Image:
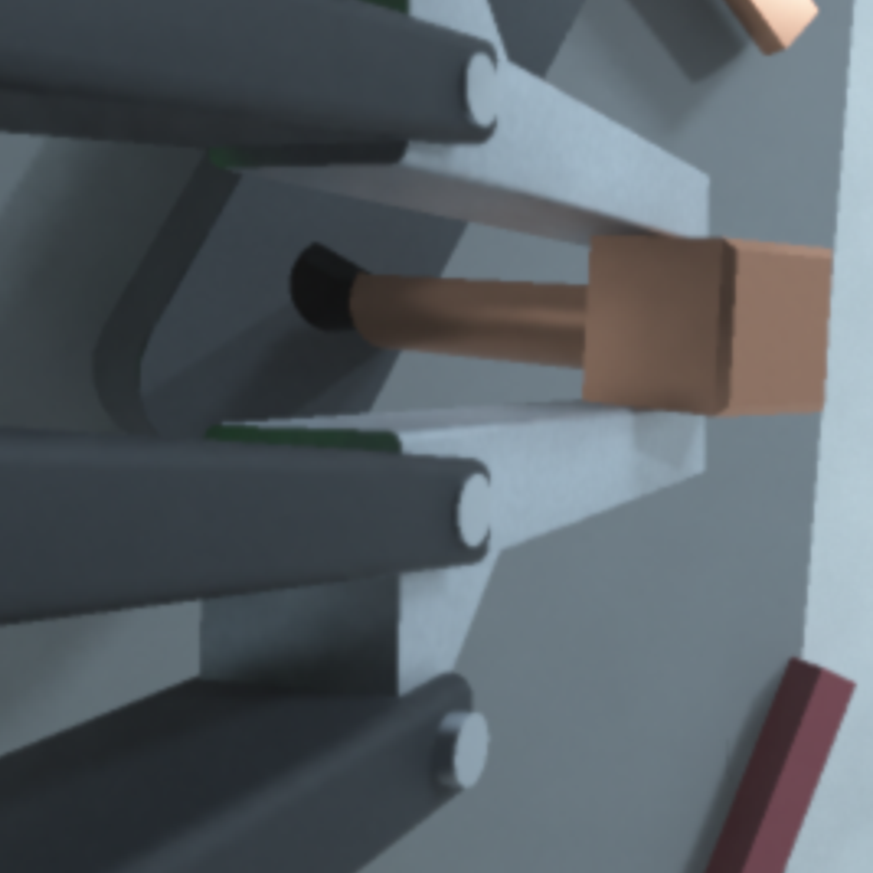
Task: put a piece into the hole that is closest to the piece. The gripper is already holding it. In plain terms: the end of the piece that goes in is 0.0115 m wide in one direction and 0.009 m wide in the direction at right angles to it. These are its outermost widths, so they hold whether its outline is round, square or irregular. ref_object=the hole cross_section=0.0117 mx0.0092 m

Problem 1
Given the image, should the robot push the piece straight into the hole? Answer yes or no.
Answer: No. Tilt the piece's back end 13° nearer to the camera, pivoting on its tip. Roll it 27° clockwise, as seen from its back end. Move the piece 1.8 mm toward the top of the picture and 5.4 mm nearer to the camera. Then slide it straight in.

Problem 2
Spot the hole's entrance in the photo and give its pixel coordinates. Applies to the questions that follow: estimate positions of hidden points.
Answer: (337, 284)

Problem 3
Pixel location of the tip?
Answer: (391, 302)

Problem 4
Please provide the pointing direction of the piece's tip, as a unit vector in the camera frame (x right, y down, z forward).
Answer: [-0.76, -0.06, 0.65]

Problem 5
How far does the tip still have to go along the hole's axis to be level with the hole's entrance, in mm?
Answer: 3.7 mm

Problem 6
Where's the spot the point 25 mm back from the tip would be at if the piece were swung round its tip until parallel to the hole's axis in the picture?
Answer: (482, 307)

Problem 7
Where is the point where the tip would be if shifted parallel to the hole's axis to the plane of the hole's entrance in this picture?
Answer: (379, 301)

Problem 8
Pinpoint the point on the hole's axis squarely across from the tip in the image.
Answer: (348, 285)
